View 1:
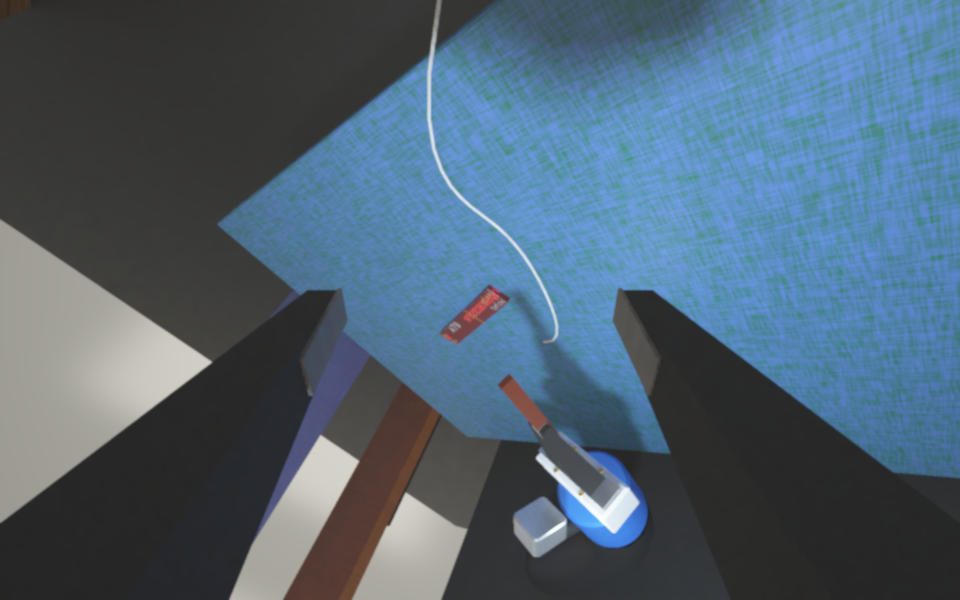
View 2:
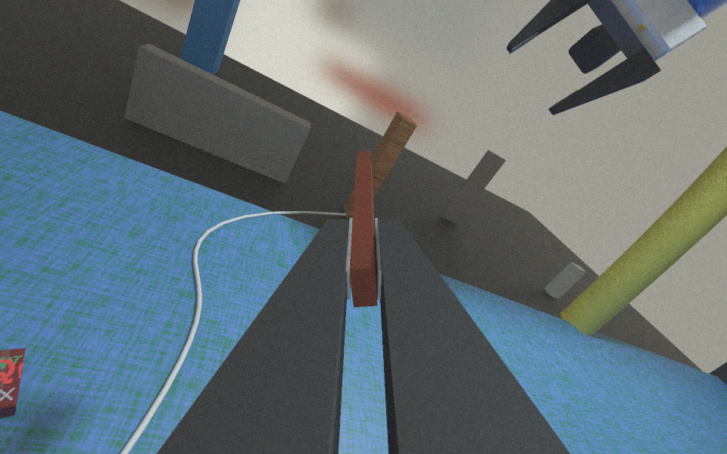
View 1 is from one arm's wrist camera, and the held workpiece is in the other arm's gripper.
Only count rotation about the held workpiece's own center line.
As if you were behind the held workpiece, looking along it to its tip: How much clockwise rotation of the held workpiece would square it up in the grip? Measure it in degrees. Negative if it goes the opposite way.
4.4
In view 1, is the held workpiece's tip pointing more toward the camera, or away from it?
toward
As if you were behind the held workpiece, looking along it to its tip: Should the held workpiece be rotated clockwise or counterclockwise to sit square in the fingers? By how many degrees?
clockwise, 4.4°
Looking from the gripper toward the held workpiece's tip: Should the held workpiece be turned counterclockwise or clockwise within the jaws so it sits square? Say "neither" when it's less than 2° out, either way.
clockwise
